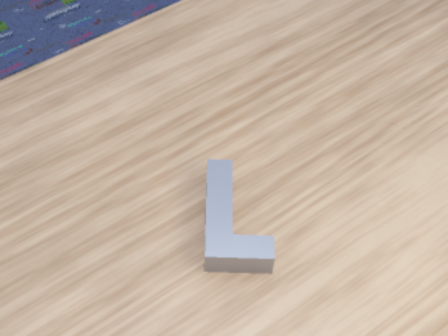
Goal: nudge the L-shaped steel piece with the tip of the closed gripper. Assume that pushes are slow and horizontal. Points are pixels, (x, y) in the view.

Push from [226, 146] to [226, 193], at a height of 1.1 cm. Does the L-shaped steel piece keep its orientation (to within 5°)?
Yes.
